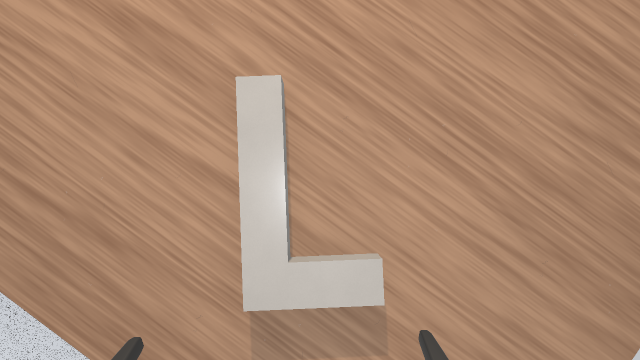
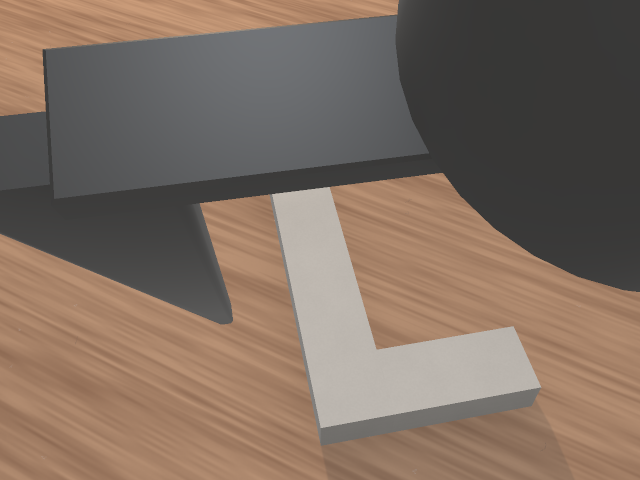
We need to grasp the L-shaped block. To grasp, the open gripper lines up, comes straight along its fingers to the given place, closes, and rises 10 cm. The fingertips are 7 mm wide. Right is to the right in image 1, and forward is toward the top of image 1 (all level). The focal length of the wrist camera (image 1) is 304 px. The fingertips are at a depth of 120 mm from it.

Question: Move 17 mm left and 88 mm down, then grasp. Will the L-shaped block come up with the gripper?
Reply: No.

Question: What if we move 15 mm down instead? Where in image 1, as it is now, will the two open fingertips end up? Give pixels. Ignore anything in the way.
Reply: (162, 324) and (407, 318)

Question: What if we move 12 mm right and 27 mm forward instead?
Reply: (175, 273) and (449, 267)

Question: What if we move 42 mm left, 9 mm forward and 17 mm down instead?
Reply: (71, 303) and (314, 297)

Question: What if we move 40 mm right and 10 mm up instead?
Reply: (237, 356) and (537, 348)

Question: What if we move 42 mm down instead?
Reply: (188, 302) and (392, 297)
